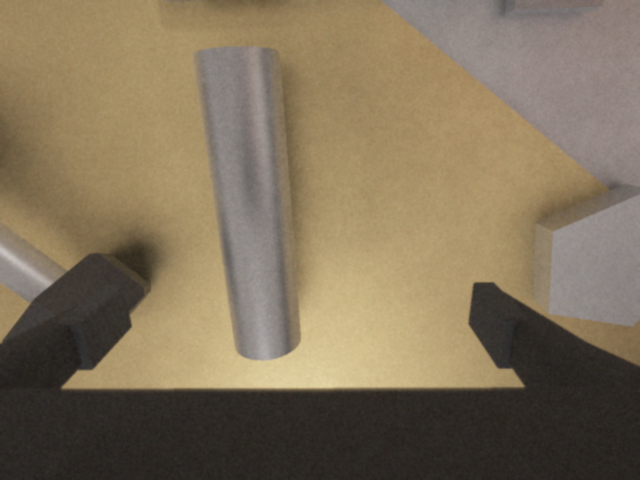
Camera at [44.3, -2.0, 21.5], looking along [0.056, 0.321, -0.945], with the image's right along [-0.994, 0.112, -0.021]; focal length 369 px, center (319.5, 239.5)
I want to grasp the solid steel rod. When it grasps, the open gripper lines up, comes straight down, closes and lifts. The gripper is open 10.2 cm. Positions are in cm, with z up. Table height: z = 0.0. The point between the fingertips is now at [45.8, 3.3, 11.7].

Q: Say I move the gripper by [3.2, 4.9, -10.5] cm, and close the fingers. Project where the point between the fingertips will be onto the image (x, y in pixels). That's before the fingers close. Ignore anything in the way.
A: [269, 295]

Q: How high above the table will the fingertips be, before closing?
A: 1.2 cm

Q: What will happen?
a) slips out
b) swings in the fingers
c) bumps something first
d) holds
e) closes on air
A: b

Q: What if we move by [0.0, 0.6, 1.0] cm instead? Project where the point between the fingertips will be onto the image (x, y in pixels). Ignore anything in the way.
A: [297, 343]

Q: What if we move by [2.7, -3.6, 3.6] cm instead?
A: [106, 238]

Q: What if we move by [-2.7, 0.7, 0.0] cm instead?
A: [389, 317]

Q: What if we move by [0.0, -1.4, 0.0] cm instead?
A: [292, 261]
